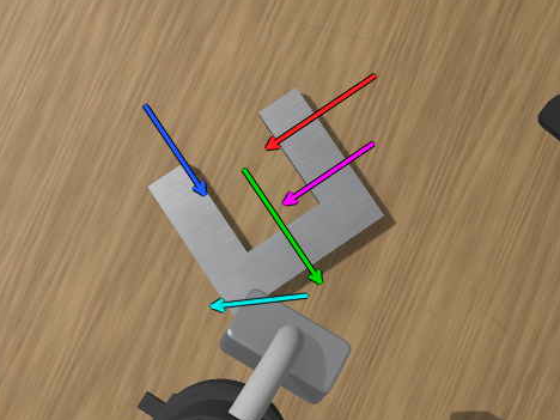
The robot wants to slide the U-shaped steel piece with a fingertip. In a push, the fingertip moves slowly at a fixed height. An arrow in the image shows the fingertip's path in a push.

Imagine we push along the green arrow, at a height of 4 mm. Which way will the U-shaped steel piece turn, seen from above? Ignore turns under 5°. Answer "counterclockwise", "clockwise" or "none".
none
